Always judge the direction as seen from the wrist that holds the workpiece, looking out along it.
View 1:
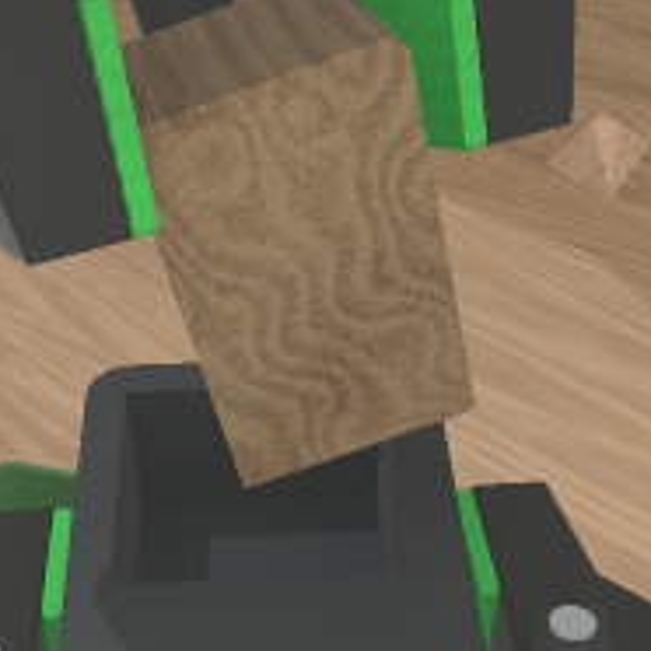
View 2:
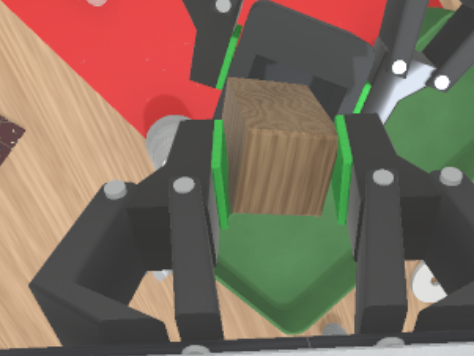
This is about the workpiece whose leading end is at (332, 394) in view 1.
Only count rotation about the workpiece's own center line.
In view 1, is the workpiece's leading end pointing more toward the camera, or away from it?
away

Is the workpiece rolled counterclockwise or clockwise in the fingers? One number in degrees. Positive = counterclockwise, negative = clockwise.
-12

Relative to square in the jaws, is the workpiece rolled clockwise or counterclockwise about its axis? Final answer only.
clockwise
